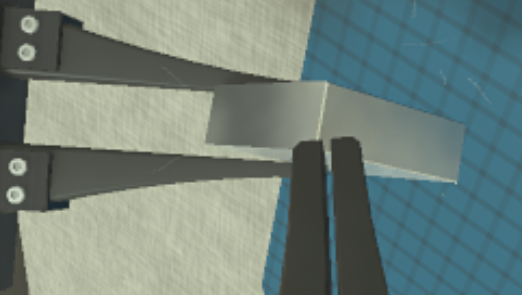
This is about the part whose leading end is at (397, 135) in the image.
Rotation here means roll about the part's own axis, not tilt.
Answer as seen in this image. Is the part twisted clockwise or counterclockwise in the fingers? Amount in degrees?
Clockwise, 7°
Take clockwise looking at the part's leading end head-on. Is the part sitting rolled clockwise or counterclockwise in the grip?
Clockwise
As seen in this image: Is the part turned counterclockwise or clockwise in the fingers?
Clockwise
